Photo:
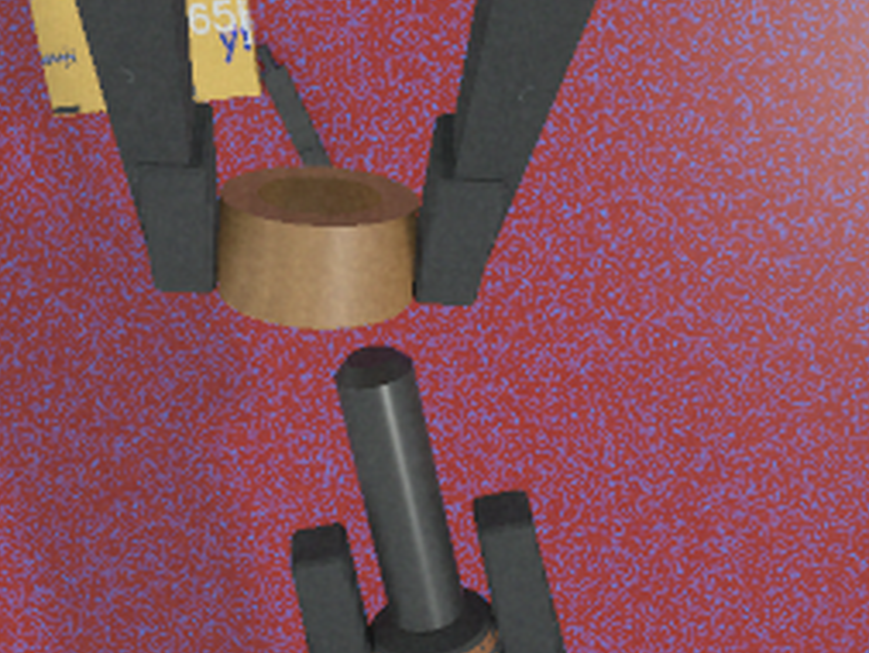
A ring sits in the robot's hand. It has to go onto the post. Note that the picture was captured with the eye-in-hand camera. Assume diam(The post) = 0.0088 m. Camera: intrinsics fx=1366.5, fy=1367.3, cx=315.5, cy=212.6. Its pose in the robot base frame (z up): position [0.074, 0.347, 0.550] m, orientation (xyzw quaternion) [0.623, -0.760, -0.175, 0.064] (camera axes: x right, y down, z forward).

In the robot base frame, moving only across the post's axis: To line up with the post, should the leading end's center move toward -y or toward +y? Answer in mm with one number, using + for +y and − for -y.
-3.1

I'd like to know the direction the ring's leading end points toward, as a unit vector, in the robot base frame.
[-0.97, 0.26, 0.04]

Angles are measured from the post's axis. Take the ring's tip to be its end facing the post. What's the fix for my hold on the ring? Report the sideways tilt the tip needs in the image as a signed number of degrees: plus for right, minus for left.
15°

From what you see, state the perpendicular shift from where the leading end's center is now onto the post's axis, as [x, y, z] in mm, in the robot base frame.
[0.0, -3.1, -5.6]

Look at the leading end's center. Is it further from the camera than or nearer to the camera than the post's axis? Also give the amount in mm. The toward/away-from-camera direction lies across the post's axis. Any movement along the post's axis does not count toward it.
4.8 mm nearer

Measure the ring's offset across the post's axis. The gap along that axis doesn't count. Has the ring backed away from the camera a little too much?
No
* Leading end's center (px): (314, 292)
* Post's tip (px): (370, 356)
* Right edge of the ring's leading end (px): (410, 293)
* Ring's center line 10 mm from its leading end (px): (319, 198)
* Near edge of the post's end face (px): (373, 366)
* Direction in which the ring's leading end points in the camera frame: [-0.05, 0.95, 0.31]
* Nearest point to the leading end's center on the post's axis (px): (350, 266)
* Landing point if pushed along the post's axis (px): (336, 384)
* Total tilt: 15°
